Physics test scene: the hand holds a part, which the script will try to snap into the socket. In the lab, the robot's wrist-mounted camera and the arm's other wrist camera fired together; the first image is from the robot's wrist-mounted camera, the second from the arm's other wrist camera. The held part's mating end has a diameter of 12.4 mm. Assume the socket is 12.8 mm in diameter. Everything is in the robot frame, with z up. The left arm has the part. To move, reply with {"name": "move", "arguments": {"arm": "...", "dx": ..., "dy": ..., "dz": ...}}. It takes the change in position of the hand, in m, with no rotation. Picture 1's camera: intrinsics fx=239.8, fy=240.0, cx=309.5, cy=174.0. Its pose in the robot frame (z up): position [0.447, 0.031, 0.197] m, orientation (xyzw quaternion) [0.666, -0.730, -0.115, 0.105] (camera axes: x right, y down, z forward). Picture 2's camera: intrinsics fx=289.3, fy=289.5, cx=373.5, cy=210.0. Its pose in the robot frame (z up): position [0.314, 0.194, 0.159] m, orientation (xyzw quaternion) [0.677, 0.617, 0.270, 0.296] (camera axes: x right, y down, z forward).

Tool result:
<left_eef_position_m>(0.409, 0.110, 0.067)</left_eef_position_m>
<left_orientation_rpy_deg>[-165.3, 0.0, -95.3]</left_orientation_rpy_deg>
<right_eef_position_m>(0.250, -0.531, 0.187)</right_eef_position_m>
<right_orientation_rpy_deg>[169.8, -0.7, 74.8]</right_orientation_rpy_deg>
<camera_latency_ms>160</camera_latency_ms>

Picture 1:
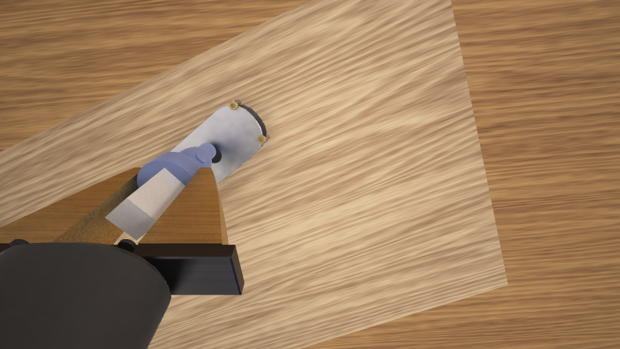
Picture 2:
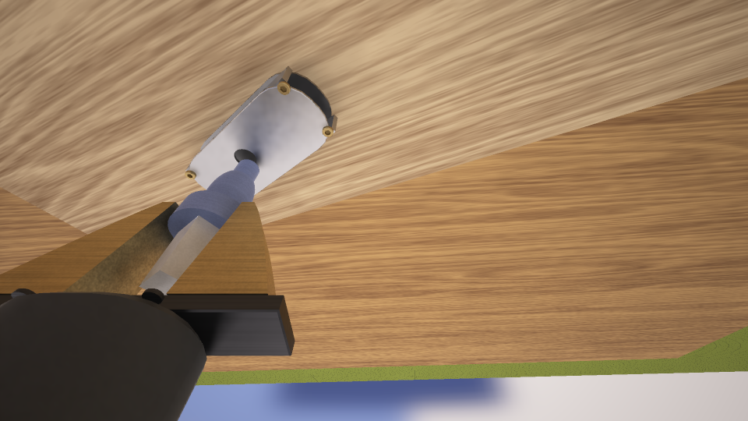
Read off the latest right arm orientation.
[169.8, -0.7, 74.8]
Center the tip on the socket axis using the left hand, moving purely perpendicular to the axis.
{"name": "move", "arguments": {"arm": "left", "dx": -0.005, "dy": -0.001, "dz": 0.000}}
